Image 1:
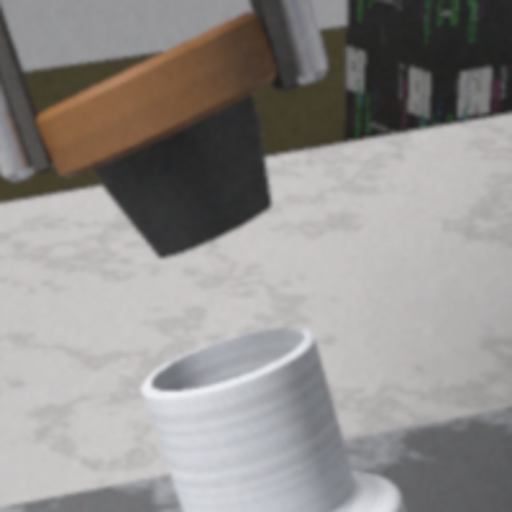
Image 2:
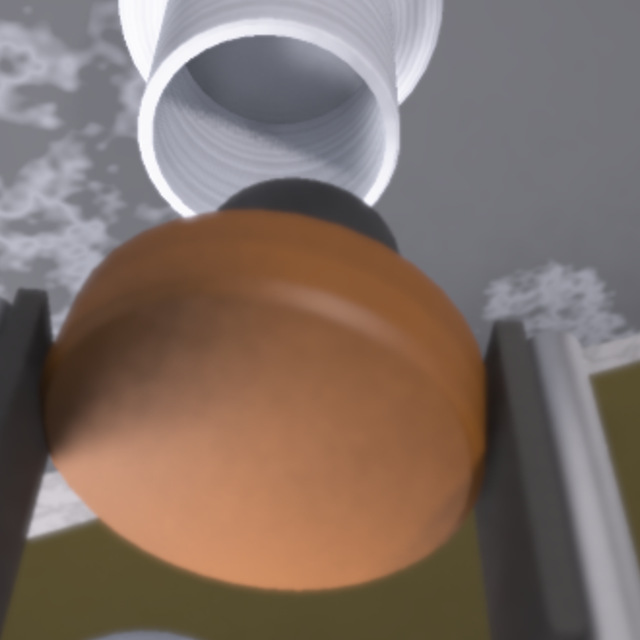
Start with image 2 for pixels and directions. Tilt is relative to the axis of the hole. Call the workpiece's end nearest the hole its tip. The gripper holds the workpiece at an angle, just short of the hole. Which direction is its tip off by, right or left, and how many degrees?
Right, 7 degrees
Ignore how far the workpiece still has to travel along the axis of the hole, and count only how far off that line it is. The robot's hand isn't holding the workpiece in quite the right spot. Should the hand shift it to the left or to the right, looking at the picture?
It should shift it to the left.
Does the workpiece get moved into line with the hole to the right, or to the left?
left
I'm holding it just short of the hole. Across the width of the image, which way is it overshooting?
To the right.
